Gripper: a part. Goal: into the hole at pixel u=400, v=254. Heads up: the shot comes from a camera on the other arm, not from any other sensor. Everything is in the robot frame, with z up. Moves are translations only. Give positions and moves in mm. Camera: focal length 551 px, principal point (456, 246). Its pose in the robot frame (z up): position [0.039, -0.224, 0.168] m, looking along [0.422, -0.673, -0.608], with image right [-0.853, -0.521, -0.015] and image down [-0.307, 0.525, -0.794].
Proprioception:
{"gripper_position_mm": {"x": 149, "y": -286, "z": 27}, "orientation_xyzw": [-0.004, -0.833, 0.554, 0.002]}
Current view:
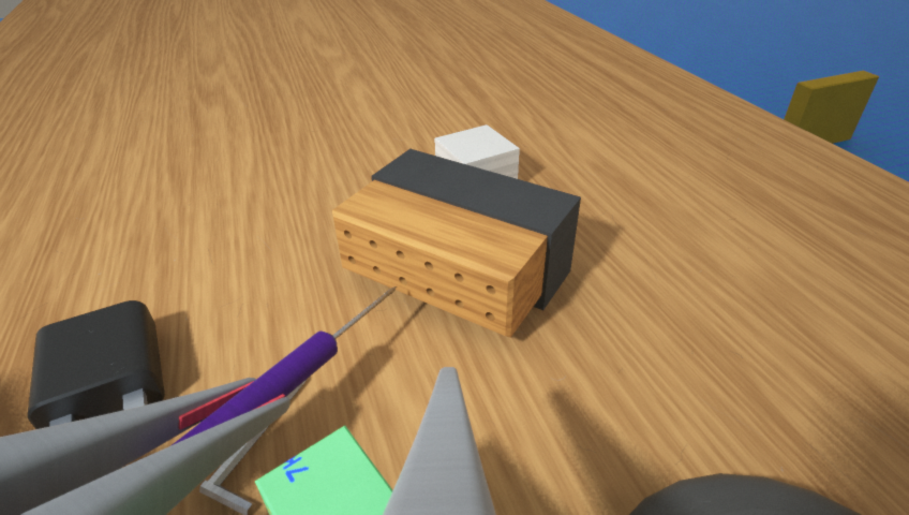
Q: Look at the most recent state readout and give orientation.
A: [-0.004, -0.833, 0.554, 0.002]

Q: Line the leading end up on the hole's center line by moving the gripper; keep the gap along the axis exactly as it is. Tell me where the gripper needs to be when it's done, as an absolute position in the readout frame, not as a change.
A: {"x": 150, "y": -286, "z": 39}

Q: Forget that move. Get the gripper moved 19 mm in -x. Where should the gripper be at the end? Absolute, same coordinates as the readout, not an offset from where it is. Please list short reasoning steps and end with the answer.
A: Now at {"x": 149, "y": -286, "z": 27}
Move by {"x": -19, "y": 0, "z": 0}
x: 149 - 19 = 130
y: -286 + 0 = -286
z: 27 + 0 = 27
So: {"x": 130, "y": -286, "z": 27}
